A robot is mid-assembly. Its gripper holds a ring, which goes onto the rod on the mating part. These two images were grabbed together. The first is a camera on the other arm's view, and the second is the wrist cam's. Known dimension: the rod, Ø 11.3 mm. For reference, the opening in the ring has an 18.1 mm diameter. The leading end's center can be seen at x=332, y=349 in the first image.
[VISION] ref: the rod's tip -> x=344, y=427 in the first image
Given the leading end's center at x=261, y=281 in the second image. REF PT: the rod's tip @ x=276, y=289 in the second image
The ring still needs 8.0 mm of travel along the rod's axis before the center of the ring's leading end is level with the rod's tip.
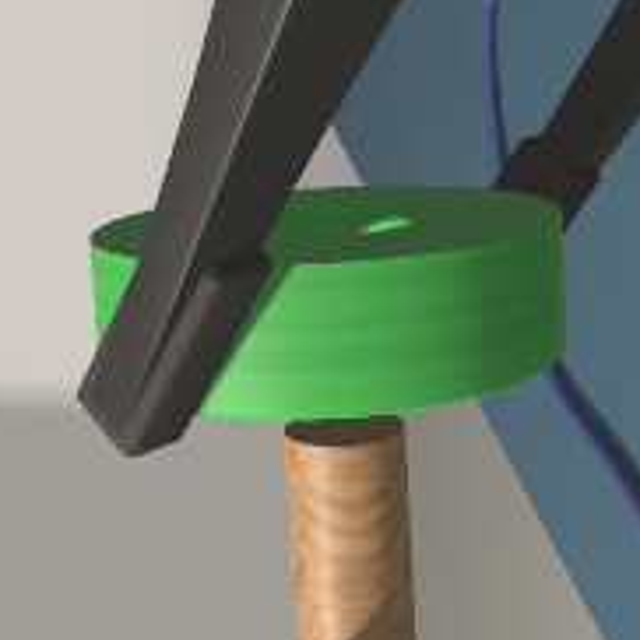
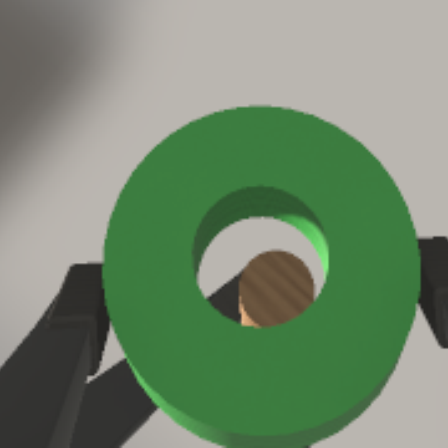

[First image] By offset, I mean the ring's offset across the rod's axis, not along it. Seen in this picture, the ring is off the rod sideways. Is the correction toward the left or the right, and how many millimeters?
Toward the right, 1 mm
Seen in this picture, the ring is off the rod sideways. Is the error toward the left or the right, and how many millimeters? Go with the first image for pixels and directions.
Toward the left, 1 mm
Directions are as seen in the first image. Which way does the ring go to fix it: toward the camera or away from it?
Away from the camera, 2 mm.
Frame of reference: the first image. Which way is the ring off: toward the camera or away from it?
Toward the camera, 2 mm.
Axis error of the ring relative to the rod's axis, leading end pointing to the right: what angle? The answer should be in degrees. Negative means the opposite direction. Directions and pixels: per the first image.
0
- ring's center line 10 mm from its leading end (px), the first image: x=326, y=241
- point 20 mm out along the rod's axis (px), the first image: x=332, y=214
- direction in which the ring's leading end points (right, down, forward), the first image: [0.06, 0.99, 0.11]
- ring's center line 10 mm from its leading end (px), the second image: x=260, y=258
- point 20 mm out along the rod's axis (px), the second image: x=277, y=243
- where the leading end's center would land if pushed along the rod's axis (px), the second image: x=261, y=298
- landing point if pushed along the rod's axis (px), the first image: x=337, y=435
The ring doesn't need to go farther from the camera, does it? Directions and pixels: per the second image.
Yes, it does.
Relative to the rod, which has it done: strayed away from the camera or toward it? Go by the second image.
toward
